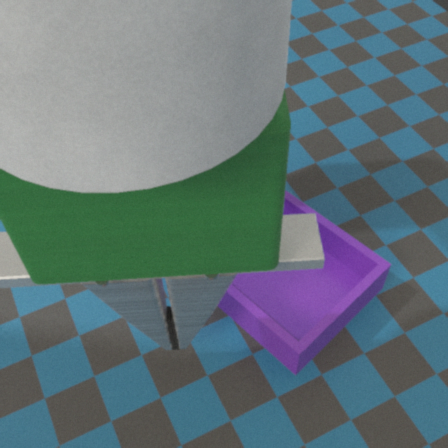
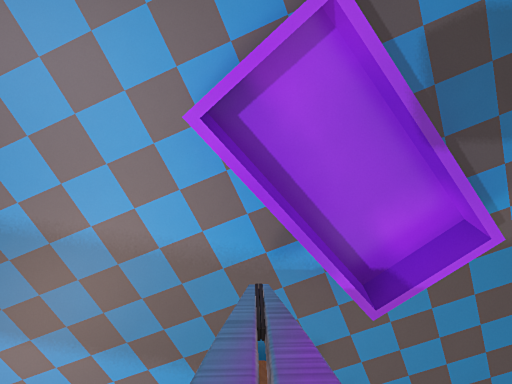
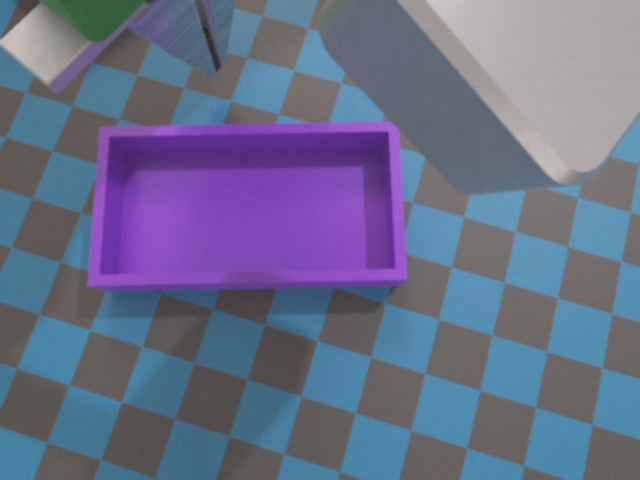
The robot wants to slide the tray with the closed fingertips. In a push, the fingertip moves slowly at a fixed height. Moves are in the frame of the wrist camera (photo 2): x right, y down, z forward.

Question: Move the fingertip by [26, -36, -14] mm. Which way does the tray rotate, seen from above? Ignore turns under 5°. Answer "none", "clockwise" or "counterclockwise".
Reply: none

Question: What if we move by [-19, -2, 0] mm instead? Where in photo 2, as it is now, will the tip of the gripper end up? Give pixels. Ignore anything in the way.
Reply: [215, 283]

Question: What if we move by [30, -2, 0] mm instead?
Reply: [328, 284]

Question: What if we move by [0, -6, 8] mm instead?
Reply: [258, 270]
